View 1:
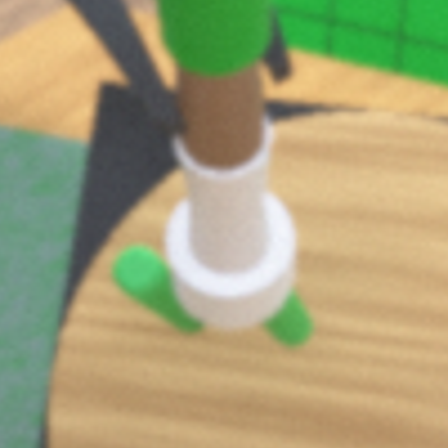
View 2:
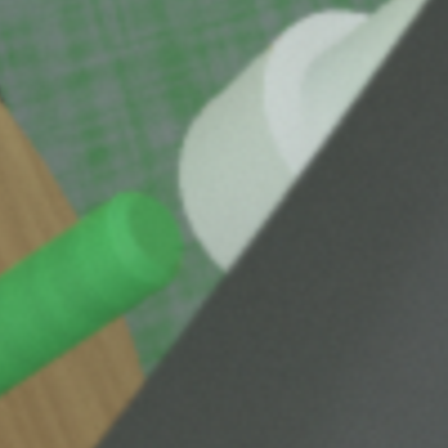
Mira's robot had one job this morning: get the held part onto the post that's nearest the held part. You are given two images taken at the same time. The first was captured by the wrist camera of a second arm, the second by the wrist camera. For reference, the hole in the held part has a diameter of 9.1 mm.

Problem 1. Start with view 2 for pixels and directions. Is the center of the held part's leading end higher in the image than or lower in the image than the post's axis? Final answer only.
lower

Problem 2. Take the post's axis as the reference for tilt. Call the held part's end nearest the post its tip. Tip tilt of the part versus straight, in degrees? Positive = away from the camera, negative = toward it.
+17.4°

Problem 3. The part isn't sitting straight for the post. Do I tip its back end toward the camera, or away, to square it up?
Away
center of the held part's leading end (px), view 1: (232, 274)
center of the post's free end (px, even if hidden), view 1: (261, 286)
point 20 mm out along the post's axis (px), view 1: (247, 268)
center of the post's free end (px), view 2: (155, 231)
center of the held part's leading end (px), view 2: (283, 194)
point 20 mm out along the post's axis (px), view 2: (345, 103)
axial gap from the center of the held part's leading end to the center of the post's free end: 12 mm
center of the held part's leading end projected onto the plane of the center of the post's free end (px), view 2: (173, 268)
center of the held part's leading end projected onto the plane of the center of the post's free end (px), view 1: (241, 284)
